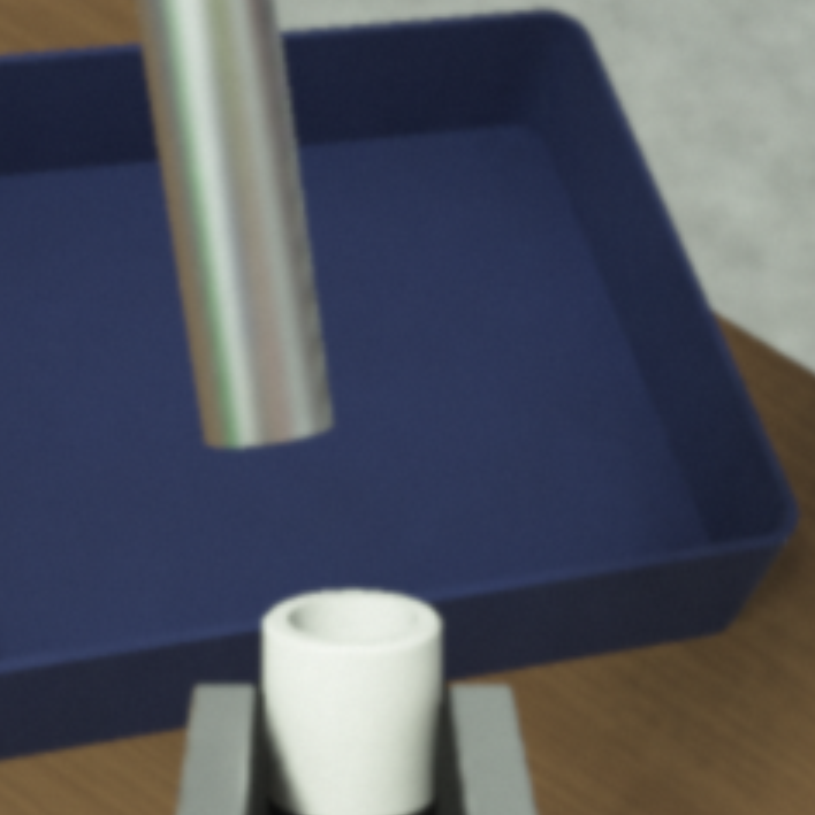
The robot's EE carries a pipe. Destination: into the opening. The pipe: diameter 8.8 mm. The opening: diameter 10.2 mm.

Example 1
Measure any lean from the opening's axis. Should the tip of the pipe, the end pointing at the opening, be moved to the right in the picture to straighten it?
No

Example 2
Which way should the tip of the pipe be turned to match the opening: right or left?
Left

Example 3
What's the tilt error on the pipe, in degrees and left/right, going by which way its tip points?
7.5° right

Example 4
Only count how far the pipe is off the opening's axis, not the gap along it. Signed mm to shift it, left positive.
-5.9 mm

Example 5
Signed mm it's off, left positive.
5.9 mm

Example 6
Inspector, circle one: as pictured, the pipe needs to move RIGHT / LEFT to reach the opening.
Right

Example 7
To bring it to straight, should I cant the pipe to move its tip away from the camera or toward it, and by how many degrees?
Tip away from the camera, 4.4°

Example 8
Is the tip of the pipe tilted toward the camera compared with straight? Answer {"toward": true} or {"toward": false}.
{"toward": true}

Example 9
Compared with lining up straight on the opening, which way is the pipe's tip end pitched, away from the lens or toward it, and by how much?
Toward the lens, 4.4°

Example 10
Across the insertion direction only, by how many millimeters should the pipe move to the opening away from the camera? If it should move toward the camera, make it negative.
+11.7 mm

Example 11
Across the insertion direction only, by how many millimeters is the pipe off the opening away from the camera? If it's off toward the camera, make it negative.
-11.7 mm
